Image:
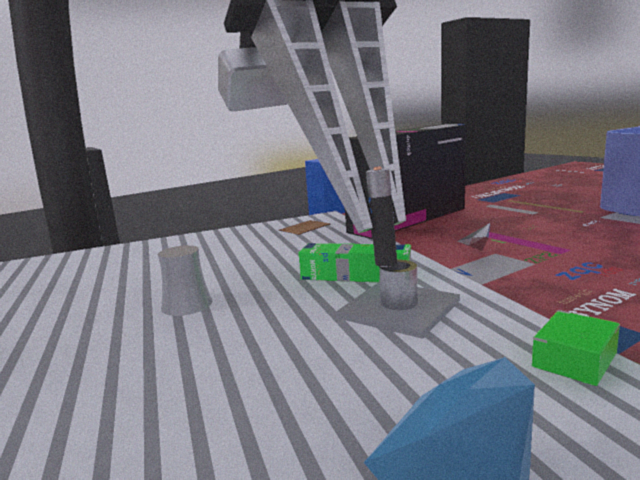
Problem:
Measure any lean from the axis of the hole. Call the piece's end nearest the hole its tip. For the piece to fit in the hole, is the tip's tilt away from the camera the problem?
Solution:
No

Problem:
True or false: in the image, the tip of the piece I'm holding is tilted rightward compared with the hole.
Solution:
True

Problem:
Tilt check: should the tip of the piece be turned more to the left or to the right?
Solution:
left

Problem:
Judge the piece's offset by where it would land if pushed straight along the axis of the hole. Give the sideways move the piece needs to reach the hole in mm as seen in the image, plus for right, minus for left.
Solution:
+5 mm

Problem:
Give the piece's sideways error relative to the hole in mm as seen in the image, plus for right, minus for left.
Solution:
-5 mm
